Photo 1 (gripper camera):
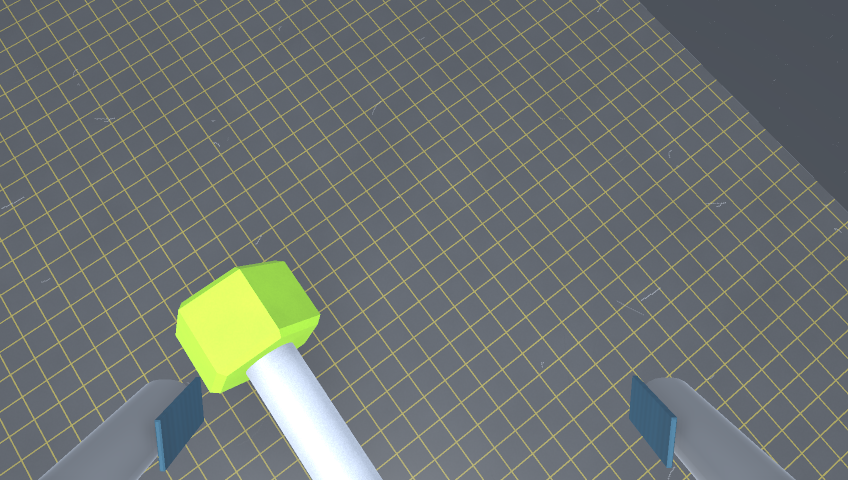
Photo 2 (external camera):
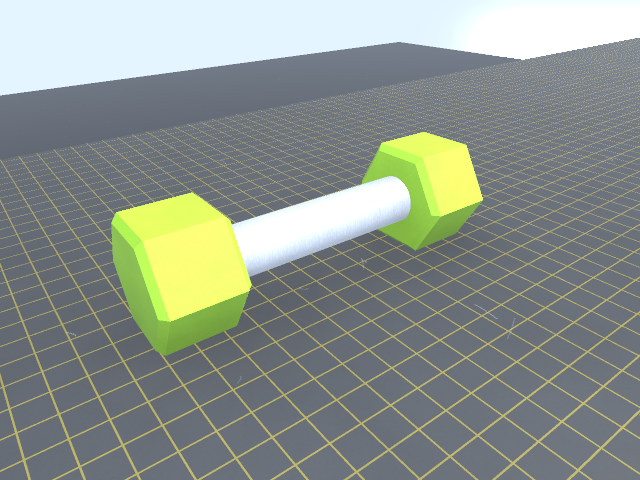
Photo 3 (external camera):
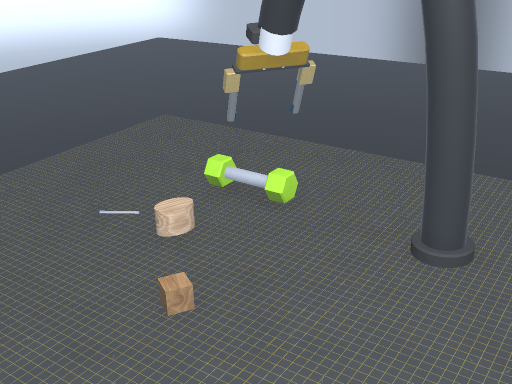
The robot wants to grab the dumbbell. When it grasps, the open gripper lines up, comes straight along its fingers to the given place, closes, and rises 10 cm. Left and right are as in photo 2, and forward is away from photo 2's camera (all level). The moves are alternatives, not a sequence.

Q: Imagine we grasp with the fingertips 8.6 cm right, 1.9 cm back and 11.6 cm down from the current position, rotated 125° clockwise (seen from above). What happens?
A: It swings in the fingers, since they grip too far from its center of mass.

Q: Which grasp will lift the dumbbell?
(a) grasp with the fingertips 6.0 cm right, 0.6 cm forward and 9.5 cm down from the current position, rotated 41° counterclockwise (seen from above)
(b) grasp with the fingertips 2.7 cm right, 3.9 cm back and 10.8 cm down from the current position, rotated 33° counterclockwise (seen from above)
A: (b)

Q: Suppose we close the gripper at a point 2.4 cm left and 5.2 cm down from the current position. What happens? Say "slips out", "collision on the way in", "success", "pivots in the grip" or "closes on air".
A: closes on air

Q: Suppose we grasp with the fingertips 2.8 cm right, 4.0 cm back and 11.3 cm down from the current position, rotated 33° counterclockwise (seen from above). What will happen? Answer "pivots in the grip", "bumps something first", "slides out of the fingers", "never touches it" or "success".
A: success

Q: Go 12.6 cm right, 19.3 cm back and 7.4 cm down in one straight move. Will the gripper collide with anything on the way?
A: No

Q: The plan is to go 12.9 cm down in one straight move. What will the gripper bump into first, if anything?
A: The dumbbell

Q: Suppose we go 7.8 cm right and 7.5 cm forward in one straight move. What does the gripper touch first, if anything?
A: Nothing
